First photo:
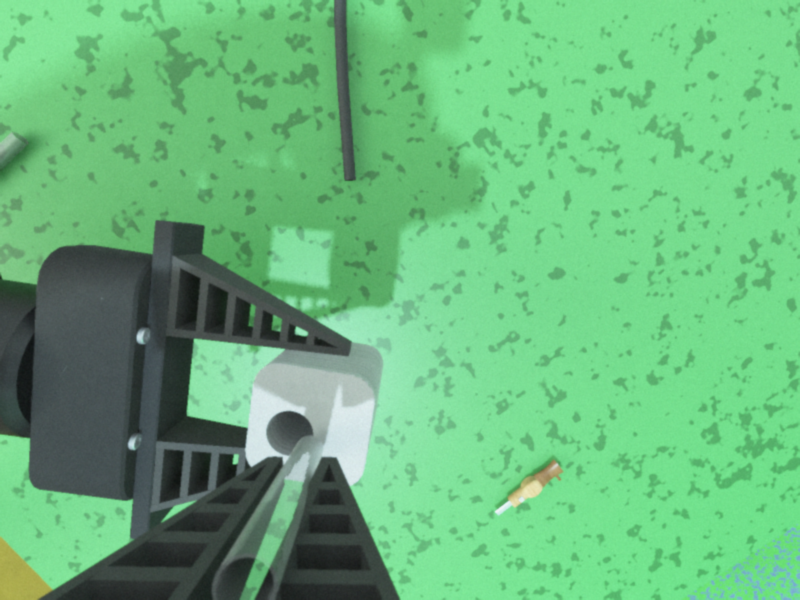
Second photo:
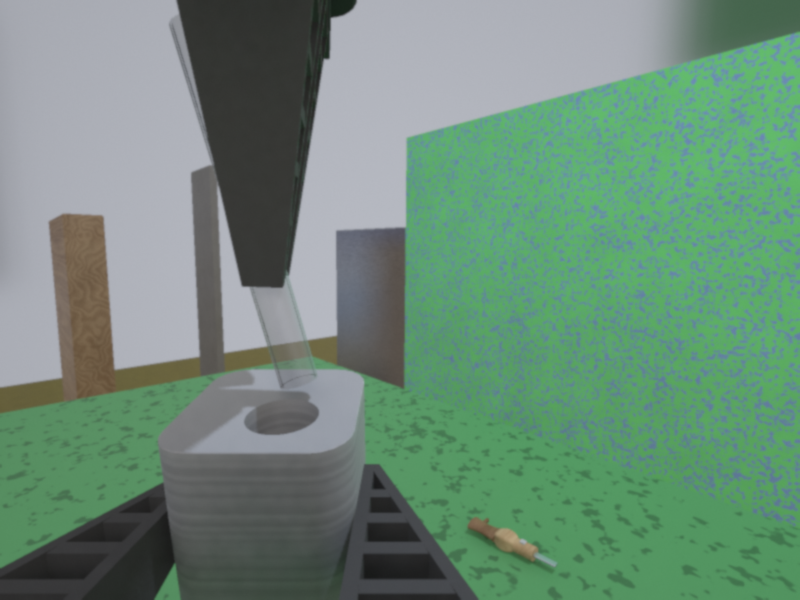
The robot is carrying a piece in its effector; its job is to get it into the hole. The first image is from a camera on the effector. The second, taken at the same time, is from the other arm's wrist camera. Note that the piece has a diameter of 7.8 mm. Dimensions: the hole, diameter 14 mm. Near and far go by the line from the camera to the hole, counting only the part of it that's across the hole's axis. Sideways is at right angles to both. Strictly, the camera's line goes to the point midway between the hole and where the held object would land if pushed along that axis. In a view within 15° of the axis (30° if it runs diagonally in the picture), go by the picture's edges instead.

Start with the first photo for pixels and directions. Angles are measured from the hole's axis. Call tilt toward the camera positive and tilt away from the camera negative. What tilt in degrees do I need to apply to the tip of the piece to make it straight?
+15°
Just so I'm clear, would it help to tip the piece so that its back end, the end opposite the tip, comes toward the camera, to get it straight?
No
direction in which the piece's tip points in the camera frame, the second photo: [0.25, 0.96, 0.14]
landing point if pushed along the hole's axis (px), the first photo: [312, 443]
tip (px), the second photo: [299, 381]
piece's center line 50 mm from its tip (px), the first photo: [276, 520]
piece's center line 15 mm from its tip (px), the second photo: [278, 312]
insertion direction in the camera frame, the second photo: [0.00, 0.97, 0.23]
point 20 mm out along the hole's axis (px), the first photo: [266, 468]
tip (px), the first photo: [309, 449]
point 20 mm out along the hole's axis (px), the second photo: [275, 315]
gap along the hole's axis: 3.9 mm
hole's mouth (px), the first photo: [289, 433]
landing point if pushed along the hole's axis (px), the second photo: [300, 399]
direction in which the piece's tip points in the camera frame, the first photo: [-0.10, 0.10, 0.99]
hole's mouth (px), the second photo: [282, 415]
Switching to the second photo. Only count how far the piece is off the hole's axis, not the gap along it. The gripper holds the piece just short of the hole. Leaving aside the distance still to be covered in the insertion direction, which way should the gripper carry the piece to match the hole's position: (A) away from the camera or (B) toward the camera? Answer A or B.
B
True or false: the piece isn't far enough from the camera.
False
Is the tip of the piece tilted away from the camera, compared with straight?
No
